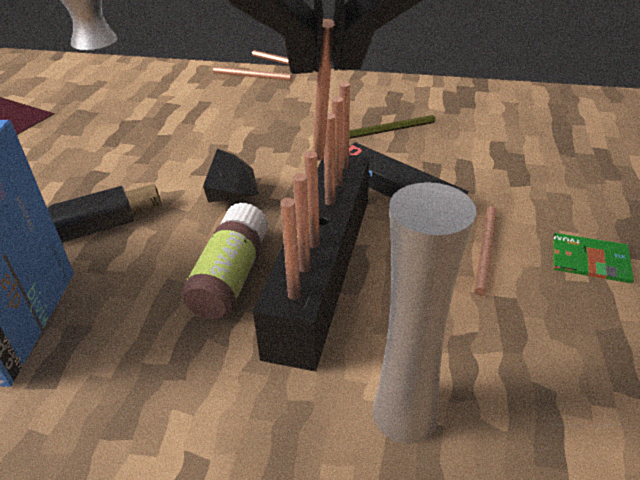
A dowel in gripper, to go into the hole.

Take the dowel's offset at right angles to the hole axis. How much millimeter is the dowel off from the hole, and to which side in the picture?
1 mm to the left

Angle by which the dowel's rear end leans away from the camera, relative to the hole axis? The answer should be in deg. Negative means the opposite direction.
-14

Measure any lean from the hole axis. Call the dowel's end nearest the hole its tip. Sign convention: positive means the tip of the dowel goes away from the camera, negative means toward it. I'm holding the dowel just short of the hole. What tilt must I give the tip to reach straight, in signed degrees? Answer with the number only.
-14
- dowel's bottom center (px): (318, 155)

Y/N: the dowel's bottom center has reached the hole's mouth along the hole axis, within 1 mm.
no

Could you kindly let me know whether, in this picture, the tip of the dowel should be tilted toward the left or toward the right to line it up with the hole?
The tip should be tilted toward the right.

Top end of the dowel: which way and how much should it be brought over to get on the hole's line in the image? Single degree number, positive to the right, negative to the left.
-4°
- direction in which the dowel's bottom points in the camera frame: [-0.05, 0.59, 0.81]
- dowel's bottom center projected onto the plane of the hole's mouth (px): (319, 217)

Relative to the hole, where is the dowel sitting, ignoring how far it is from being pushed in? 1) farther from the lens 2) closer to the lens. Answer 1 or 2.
1
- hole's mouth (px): (322, 221)
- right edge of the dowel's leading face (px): (324, 156)
